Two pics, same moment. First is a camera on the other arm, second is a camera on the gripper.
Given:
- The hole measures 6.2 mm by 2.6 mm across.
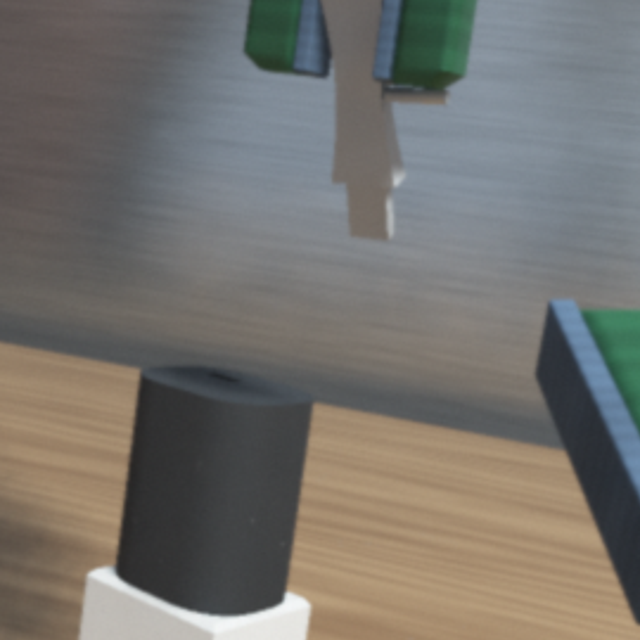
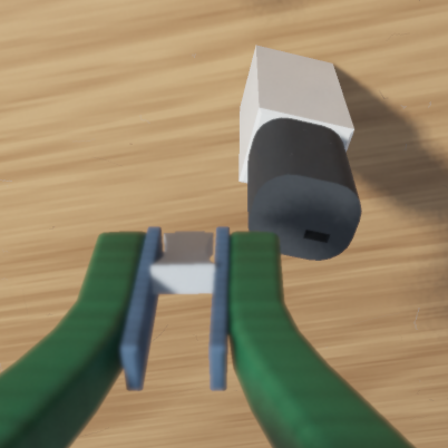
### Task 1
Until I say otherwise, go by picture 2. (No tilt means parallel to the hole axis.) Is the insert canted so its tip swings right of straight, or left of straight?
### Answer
Left
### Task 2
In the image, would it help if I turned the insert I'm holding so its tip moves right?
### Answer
Yes
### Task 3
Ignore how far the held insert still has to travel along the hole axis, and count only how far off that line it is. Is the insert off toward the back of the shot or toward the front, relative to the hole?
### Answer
Toward the front
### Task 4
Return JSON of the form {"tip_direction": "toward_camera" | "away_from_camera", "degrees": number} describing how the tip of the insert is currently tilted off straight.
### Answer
{"tip_direction": "away_from_camera", "degrees": 23}
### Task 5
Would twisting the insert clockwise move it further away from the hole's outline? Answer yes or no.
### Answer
No
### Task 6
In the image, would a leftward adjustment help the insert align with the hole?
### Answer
No
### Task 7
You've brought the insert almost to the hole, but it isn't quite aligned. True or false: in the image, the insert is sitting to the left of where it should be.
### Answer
True
